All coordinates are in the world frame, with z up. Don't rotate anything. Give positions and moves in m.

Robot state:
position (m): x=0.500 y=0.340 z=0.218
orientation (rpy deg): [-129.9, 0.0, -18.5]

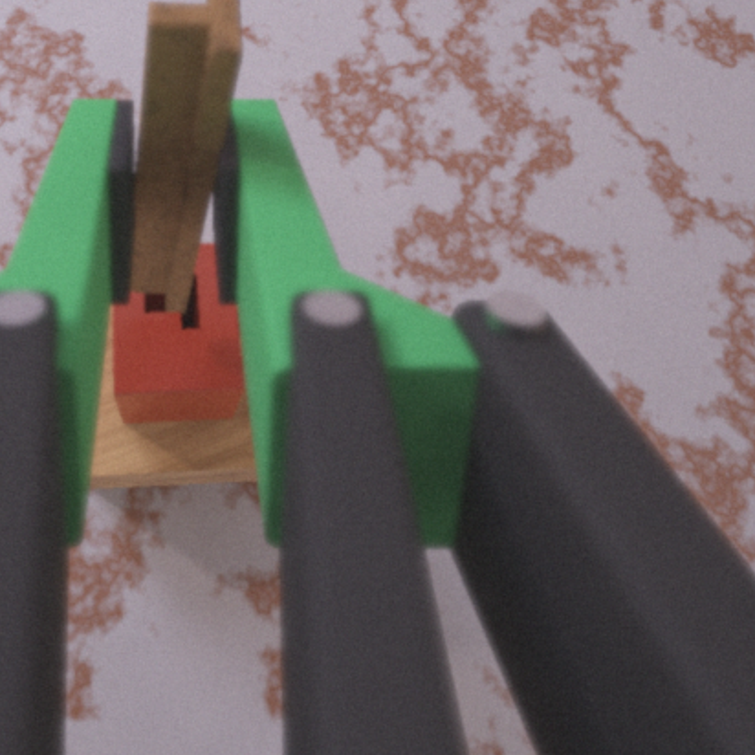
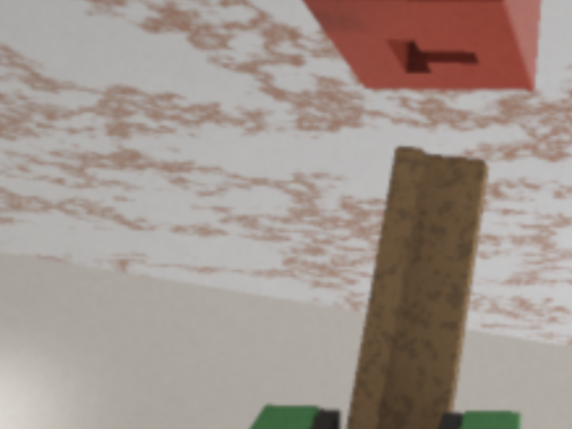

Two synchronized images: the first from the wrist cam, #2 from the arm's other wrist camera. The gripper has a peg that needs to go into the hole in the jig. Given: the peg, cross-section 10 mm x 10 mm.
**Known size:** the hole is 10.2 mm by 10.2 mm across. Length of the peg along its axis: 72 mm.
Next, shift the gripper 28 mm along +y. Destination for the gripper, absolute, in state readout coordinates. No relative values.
x=0.500 y=0.368 z=0.218
